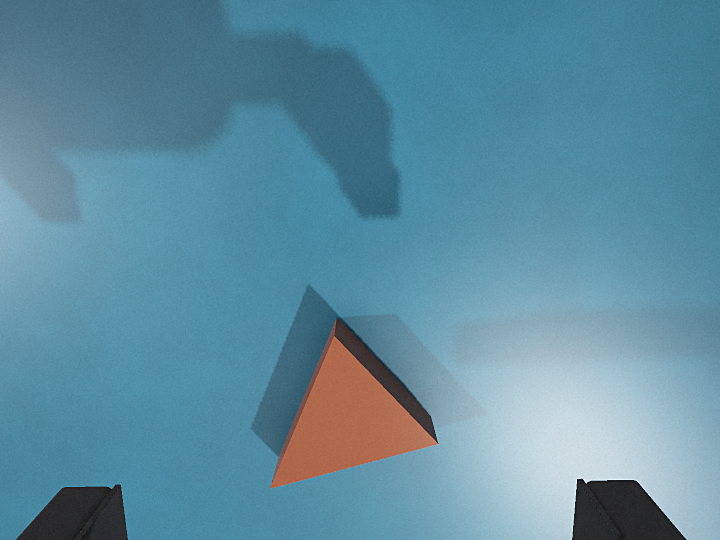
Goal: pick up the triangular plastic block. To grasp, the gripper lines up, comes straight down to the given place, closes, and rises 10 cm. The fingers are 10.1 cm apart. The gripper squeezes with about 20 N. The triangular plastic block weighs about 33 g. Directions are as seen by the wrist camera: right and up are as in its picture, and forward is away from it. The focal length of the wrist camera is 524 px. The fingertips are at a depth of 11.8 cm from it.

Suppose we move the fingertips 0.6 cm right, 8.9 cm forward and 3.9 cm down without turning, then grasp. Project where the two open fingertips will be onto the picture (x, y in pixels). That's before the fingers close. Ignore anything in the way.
[241, 509] and [497, 506]

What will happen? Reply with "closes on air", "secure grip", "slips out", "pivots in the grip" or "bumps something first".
closes on air

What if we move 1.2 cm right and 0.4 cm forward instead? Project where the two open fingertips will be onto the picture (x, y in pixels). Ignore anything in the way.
[184, 509] and [619, 504]
